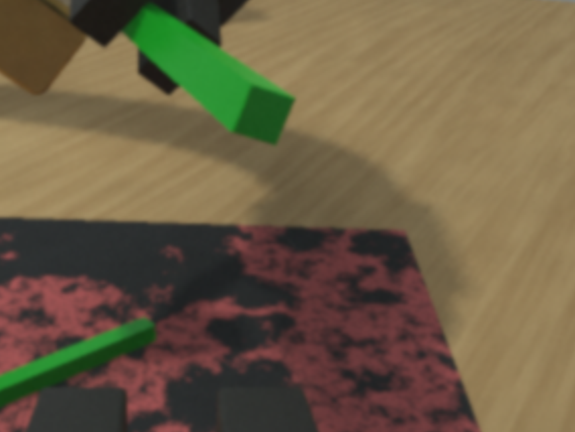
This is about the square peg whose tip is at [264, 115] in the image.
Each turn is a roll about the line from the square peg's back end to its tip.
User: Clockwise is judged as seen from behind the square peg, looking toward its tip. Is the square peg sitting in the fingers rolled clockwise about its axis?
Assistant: yes
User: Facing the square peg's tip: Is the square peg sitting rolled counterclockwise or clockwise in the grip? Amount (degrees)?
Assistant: counterclockwise, 18°
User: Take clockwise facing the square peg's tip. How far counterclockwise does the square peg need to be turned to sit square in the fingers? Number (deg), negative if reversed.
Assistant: -18
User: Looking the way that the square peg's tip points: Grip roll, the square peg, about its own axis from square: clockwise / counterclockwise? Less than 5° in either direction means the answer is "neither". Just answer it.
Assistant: clockwise
